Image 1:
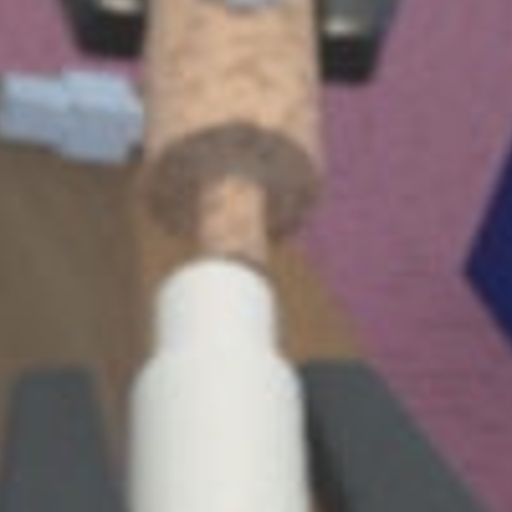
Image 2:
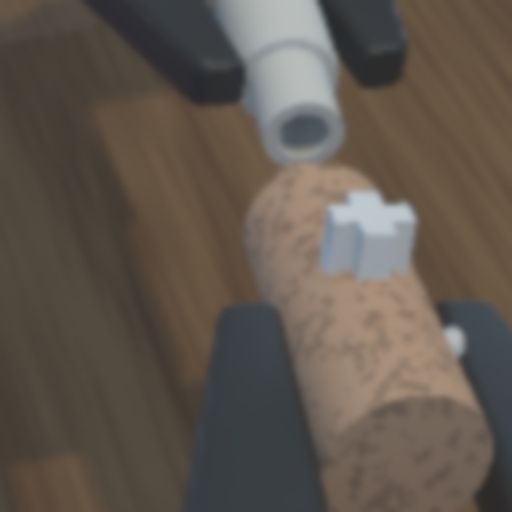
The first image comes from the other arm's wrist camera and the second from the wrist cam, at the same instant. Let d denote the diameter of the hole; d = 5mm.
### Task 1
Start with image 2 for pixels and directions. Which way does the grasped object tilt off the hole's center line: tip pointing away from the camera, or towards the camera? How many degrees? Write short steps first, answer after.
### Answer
Tip at [296, 181]
30 mm back along its center line: [365, 355]
If it were straight, that would be at [355, 396]
The difference has a component of 33.8 px towards the camera
At about 8.37 px/mm, that's 33.8 / 8.37 = 4.0 mm
Its rear end leans asin(4.0 / 30) = 8° that way, so its tip points away from the camera
So: 8 deg away

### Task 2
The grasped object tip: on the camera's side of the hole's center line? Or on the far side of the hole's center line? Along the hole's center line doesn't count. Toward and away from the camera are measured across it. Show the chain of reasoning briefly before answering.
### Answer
Image 2: tip at [296, 181], hole at [303, 135]
Image 1: tip at [232, 275], hole at [214, 309]
Let g be the gap along the axis, d the offset away from image 2's camera, and s the offset to the right in image 2
s ≈ -1.9 mm
In image 2 it looks 4.1 mm out along the axis: 0.61 g + 0.79 d + 0.01 s = 4.1
In image 1 it looks 2.3 mm out along the axis: 0.61 g - 0.67 d + 0.41 s = 2.3
Solving: g = 5.8 mm, d = 0.7 mm
So: far side

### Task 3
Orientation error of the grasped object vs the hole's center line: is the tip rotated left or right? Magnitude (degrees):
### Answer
3 deg left
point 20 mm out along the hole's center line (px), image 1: [210, 143]
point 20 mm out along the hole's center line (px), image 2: [341, 265]
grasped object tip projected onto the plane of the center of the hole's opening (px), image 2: [286, 146]
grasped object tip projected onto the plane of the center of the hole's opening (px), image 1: [233, 326]
